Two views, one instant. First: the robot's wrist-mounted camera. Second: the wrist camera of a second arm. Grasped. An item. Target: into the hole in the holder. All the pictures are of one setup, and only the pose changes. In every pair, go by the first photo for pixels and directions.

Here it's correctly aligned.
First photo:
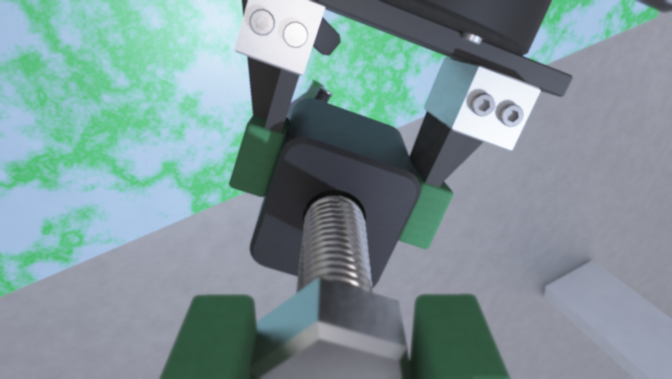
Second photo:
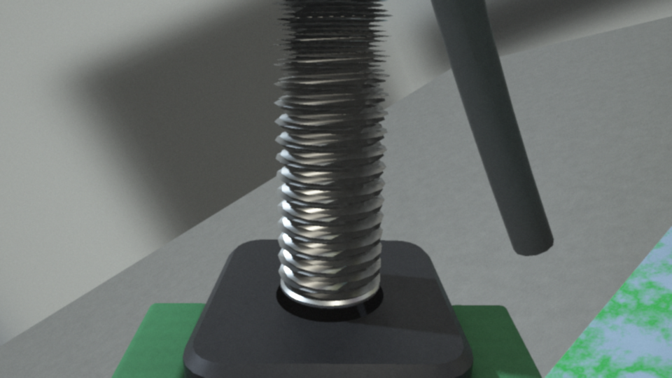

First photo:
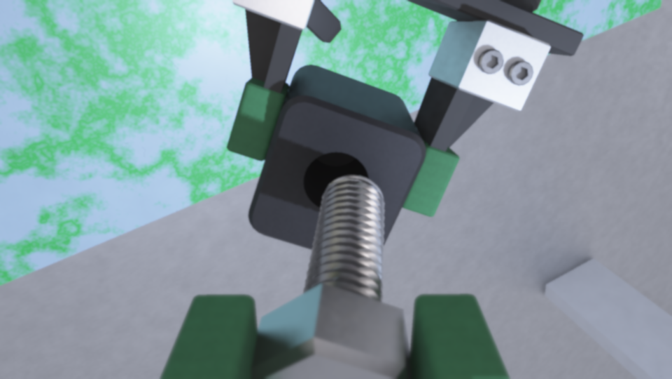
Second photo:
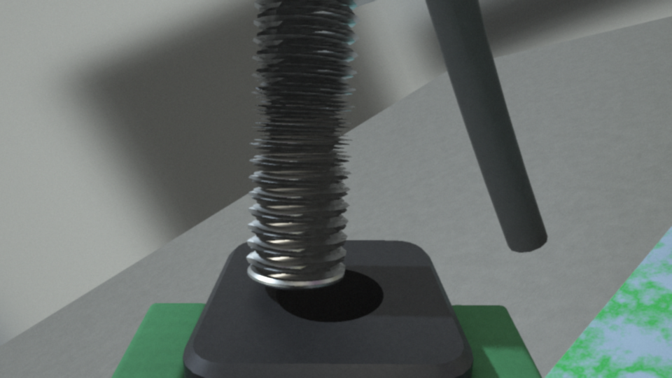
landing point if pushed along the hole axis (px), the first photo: (353, 195)
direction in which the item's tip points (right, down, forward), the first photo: [0.09, -0.56, 0.83]

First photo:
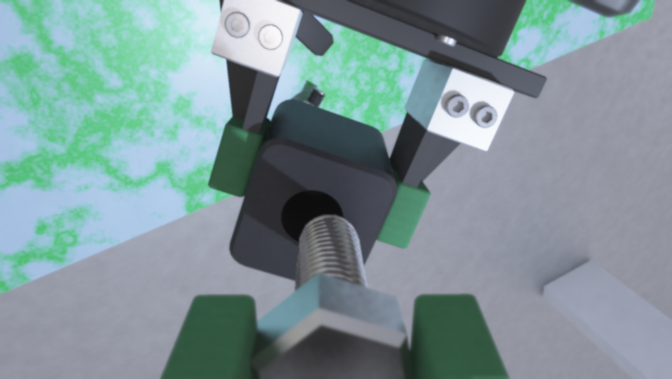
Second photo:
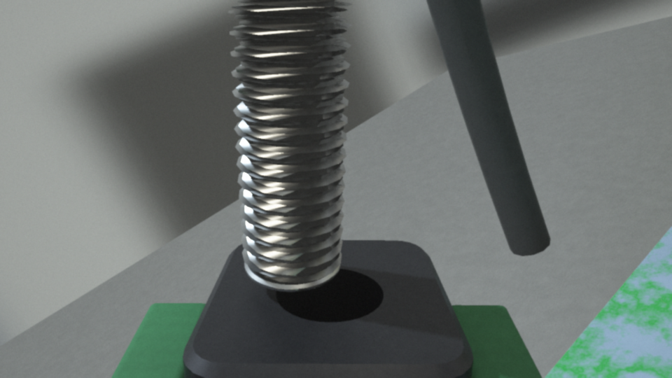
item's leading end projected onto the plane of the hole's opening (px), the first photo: (329, 234)
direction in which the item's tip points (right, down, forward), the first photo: [-0.03, -0.31, 0.95]

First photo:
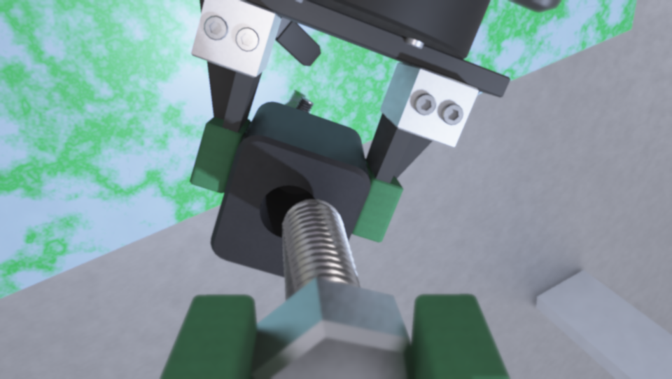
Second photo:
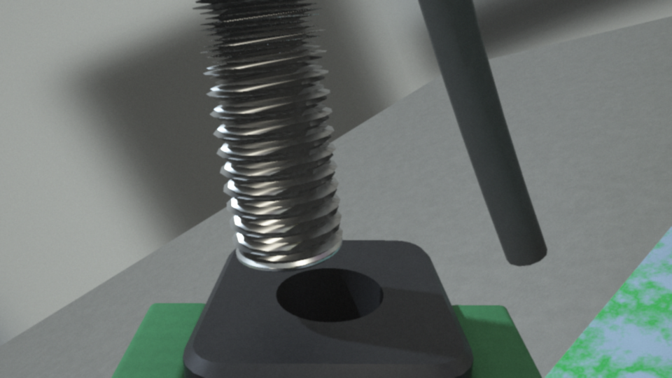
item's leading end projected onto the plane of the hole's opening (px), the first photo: (313, 209)
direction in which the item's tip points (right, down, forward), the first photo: [-0.12, -0.41, 0.90]

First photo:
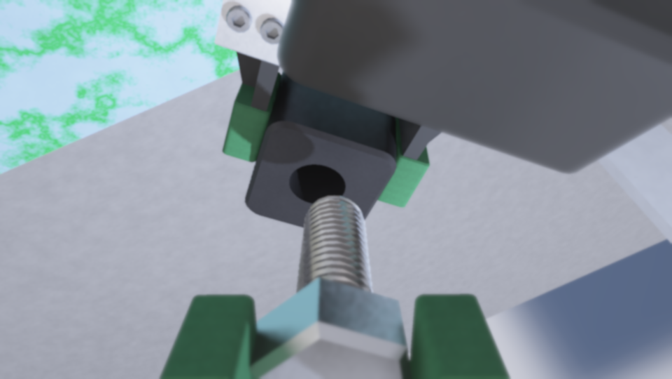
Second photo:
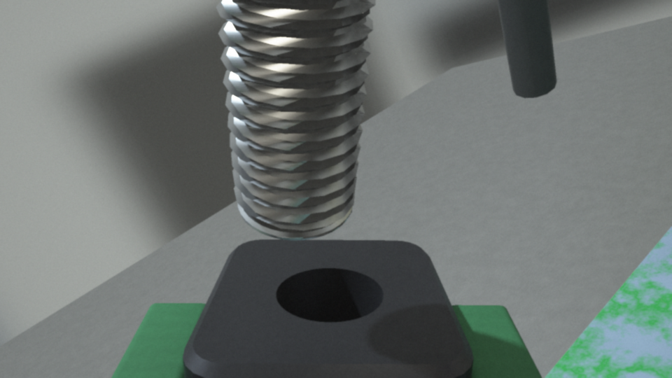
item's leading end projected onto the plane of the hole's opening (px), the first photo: (339, 175)
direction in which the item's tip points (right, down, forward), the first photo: [0.00, -0.43, 0.90]
